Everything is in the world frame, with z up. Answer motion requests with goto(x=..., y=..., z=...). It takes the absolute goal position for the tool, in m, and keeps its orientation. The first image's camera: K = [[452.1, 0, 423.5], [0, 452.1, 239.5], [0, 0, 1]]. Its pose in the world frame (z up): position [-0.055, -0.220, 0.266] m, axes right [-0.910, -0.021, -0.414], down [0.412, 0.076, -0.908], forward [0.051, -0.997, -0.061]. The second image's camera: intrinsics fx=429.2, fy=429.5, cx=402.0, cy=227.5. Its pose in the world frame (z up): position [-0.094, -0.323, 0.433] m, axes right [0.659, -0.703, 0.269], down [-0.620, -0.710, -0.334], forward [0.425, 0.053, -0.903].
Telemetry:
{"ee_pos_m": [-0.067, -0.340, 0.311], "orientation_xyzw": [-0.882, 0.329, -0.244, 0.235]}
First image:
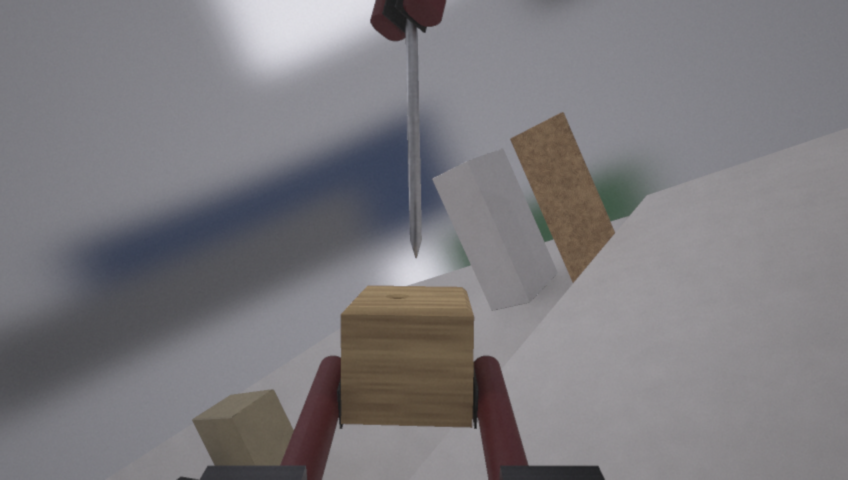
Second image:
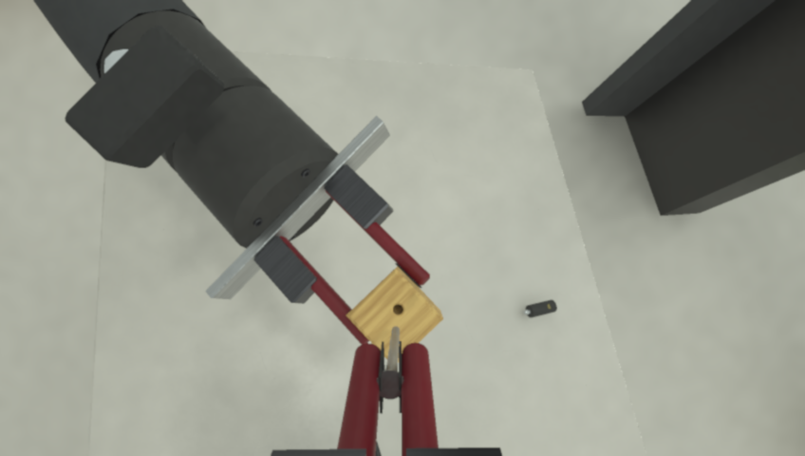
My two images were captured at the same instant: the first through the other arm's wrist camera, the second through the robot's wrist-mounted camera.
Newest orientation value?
[-0.882, 0.329, -0.244, 0.235]
